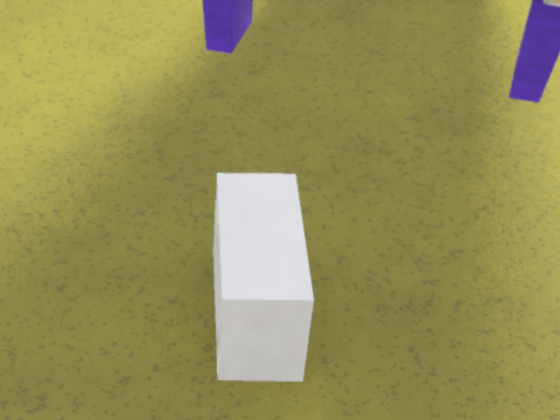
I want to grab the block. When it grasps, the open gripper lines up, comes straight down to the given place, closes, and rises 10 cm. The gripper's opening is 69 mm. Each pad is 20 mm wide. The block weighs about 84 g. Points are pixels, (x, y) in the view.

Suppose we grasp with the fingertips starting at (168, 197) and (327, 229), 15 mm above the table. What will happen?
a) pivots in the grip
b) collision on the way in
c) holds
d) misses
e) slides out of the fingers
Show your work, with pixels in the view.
Way in: clear.
The fingers overlap it by 24 mm from their tips.
They meet a corner or a slope.
That's too steep for friction to hold.
Answer: e
